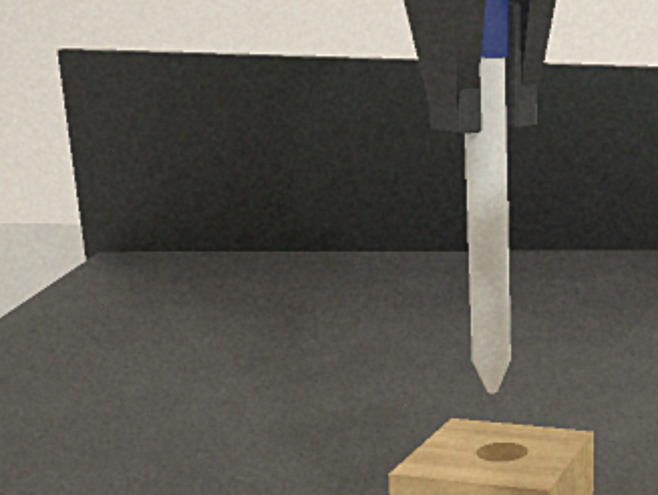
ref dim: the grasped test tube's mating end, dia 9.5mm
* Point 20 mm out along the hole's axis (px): [500, 378]
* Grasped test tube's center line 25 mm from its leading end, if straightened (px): [489, 295]
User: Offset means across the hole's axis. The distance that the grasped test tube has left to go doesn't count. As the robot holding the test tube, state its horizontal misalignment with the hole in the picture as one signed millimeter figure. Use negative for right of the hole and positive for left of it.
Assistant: +2.1 mm
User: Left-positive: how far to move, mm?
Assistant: -2.1 mm
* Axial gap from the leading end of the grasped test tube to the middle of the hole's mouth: 16.9 mm
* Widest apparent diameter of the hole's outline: 52 px
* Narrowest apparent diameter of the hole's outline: 20 px
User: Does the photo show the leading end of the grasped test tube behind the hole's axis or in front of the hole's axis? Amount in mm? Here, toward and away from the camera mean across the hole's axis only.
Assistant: 0.8 mm in front
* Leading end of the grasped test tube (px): [492, 391]
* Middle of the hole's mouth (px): [502, 451]
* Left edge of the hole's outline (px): [476, 453]
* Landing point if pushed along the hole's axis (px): [494, 453]
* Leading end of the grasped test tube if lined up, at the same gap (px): [500, 390]
